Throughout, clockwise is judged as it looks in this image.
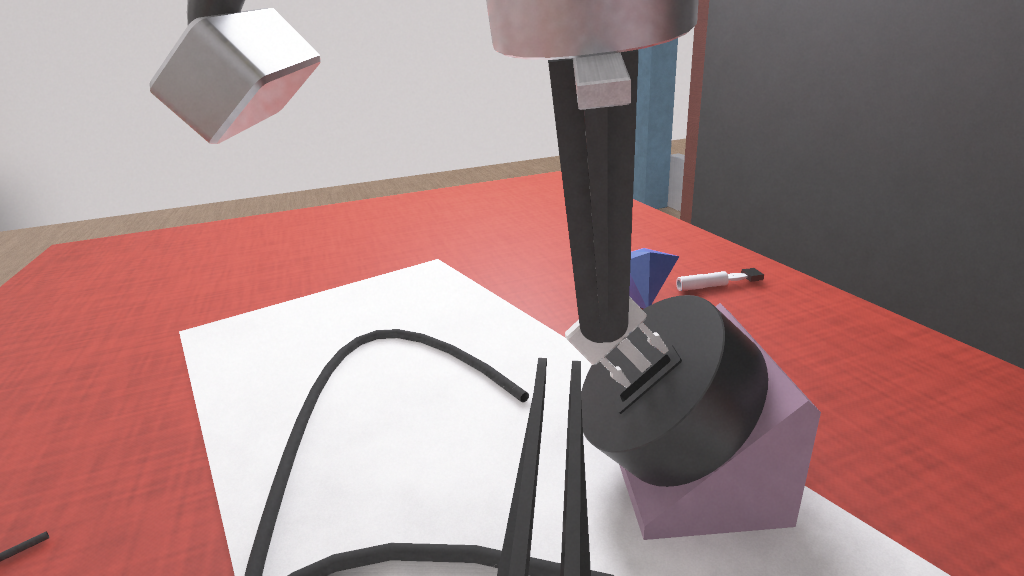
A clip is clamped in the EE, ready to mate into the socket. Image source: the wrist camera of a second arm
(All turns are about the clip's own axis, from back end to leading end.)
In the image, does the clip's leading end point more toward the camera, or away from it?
away

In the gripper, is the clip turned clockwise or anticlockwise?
anticlockwise

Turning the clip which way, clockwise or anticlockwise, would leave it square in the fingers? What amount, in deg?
clockwise, 22°
